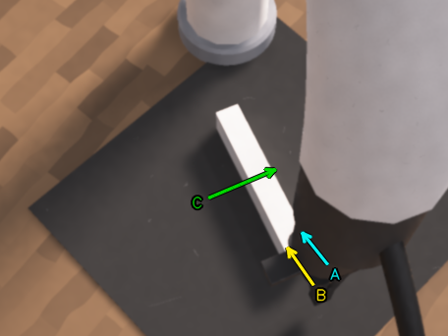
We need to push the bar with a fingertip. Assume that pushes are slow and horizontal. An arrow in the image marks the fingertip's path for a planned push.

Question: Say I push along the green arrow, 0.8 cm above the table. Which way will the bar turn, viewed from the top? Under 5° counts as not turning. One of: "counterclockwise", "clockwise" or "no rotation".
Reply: clockwise
